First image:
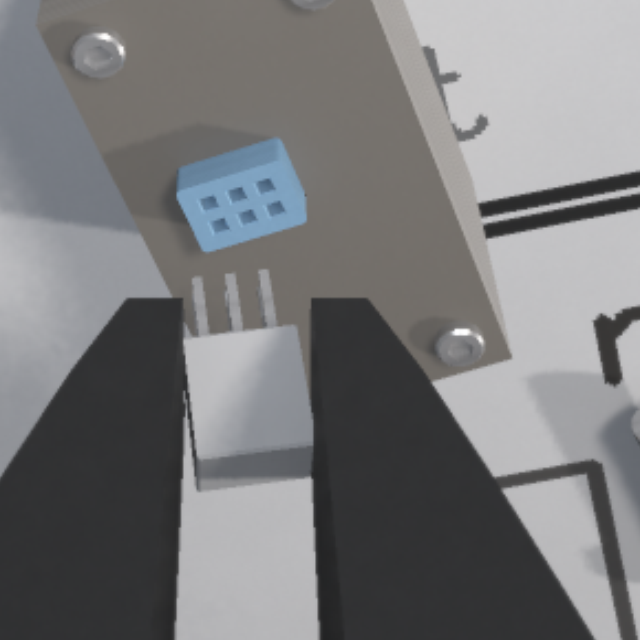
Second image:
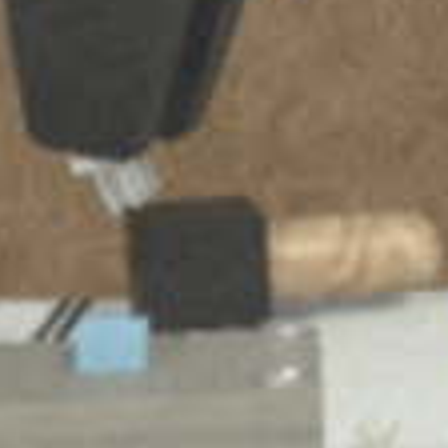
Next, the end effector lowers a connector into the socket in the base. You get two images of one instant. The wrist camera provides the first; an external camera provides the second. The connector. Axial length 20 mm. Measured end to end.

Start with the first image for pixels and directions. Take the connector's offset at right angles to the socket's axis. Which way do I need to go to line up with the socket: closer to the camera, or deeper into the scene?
Deeper into the scene.
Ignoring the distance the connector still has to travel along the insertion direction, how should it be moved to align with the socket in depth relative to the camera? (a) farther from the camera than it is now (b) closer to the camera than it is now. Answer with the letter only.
a
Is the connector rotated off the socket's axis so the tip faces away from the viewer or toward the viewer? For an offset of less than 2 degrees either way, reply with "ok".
Toward
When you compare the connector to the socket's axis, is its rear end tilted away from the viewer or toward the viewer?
Away
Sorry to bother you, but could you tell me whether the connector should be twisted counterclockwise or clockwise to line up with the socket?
Counterclockwise
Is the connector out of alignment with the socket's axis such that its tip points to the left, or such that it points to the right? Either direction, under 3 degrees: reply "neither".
Left
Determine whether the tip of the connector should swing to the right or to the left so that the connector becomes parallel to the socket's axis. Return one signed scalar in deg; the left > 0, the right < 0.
-7
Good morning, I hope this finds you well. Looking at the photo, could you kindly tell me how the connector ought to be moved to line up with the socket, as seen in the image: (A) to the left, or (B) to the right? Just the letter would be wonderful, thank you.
B
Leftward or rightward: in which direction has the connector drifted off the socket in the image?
Leftward
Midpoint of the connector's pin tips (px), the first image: (229, 284)
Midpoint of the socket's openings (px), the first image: (241, 207)
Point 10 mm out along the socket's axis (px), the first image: (242, 265)
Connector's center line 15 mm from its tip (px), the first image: (249, 422)
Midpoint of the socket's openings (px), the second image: (111, 329)
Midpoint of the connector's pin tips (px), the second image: (137, 200)
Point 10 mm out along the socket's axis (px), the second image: (107, 259)
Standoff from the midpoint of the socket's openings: 18 mm
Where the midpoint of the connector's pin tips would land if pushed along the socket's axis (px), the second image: (145, 327)
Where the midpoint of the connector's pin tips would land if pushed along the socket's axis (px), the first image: (229, 175)
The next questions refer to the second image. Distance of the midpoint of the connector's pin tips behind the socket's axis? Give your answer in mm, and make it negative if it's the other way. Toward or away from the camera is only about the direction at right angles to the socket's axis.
-1
